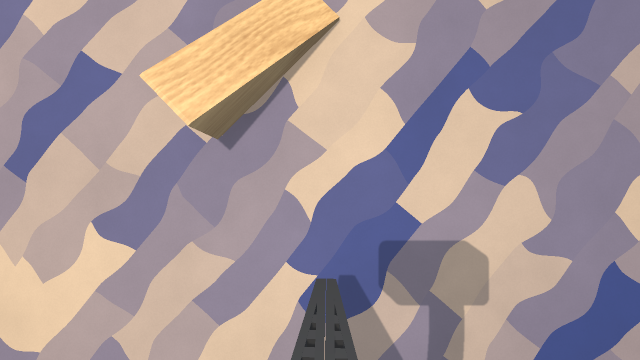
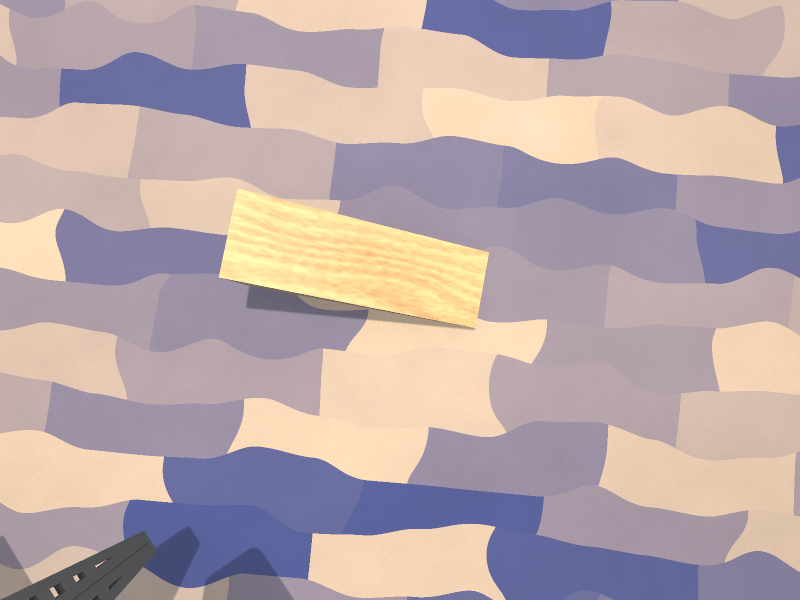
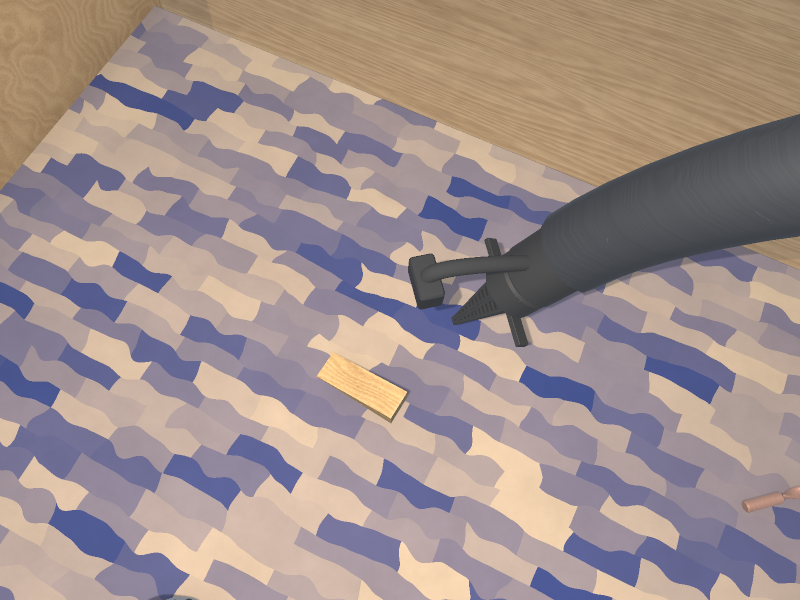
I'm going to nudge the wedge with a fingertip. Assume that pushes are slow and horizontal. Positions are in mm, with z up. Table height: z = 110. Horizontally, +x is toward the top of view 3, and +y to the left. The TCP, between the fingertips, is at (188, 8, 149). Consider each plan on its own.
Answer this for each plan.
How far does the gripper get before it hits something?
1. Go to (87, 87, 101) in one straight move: About 92 mm
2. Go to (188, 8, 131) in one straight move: All the way
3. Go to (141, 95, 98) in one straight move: About 83 mm
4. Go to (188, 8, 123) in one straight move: All the way
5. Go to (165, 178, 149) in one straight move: All the way
